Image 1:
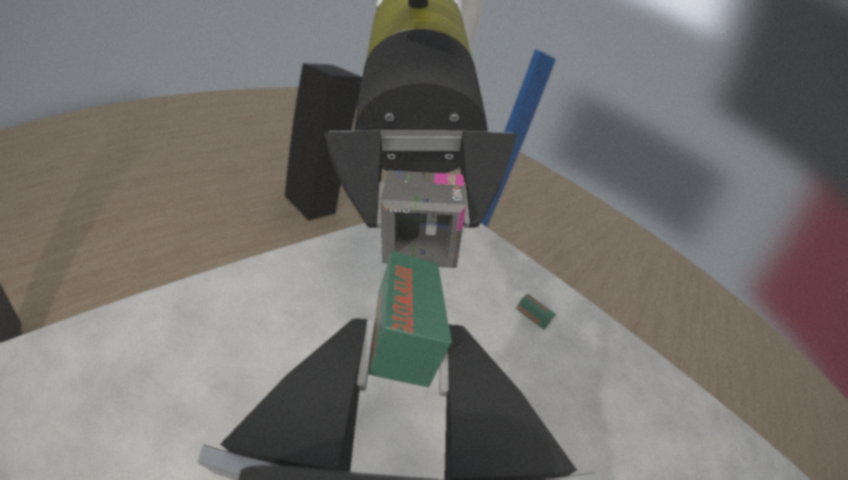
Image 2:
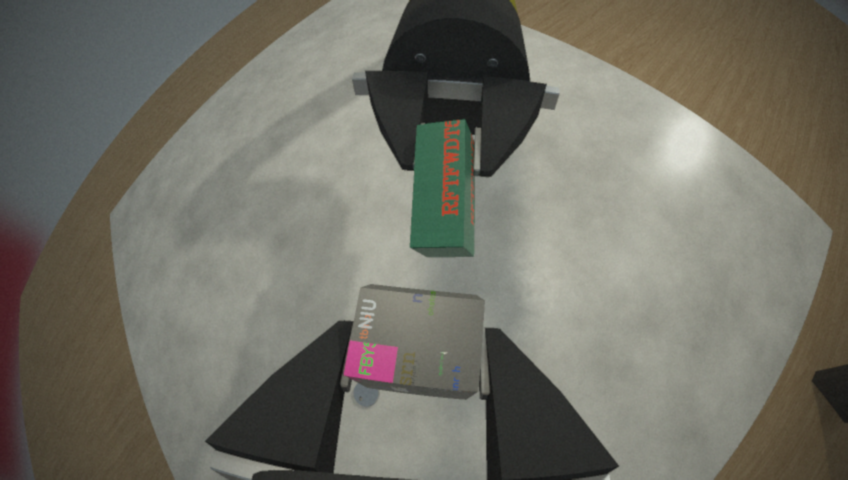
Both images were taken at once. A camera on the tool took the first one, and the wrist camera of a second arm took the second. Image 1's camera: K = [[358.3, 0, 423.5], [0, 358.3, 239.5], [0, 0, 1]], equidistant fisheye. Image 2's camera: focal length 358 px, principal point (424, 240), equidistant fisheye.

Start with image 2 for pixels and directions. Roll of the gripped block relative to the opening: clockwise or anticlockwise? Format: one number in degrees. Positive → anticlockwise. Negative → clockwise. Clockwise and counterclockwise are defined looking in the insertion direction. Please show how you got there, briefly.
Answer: Across its tip, its midline runs from (418, 253) to (469, 252)
Matched to the opening, that would run from (417, 251) to (469, 253)
So it's rolled about 15° clockwise
Answer: -15
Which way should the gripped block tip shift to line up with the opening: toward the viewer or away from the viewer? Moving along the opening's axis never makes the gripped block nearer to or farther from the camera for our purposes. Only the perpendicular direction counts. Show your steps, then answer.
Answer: Image 2: tip at (443, 252), opening at (422, 304)
Image 1: tip at (407, 277), opening at (422, 236)
Let g be the gap along the axis, d the offset away from image 2's camera, and s the offset to the right in image 2
s ≈ 5.1 mm
In image 2 it looks 19.8 mm out along the axis: 0.95 g - 0.31 d + 0.01 s = 19.8
In image 1 it looks 17.0 mm out along the axis: 0.63 g + 0.78 d + 0.04 s = 17.0
Solving: g = 22.0 mm, d = 3.8 mm
Answer: Toward
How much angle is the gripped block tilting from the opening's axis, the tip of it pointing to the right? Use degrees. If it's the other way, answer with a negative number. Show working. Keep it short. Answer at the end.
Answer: Tip at (443, 252)
30 mm back along its center line: (445, 177)
If it were straight, that would be at (450, 188)
The difference has a component of 5.5 px to the left
At about 2.49 px/mm, that's 5.5 / 2.49 = 2.2 mm
Its rear end leans asin(2.2 / 30) = 4° that way, so its tip points to the right
Answer: 4
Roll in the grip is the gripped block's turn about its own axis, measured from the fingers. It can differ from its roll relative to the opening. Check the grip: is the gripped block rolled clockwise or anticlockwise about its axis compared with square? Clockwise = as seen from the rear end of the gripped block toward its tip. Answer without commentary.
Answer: Clockwise
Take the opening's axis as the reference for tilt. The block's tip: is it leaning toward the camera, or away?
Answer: away
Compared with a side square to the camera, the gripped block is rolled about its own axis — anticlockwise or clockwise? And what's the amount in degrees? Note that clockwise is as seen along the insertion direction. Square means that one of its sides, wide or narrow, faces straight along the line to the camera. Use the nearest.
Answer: Clockwise, 16 degrees
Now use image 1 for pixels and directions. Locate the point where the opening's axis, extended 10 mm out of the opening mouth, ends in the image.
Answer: (421, 251)
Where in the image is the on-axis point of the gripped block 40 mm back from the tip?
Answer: (408, 339)
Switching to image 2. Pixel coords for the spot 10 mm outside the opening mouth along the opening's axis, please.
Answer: (426, 277)
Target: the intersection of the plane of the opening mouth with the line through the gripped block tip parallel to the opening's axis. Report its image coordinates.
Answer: (437, 309)
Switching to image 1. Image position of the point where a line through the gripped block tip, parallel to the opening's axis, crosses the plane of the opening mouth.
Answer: (411, 242)
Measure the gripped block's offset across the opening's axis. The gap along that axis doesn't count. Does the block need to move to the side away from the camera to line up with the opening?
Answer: No
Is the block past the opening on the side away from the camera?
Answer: Yes
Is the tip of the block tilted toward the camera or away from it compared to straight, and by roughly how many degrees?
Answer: Away from the camera, 17°
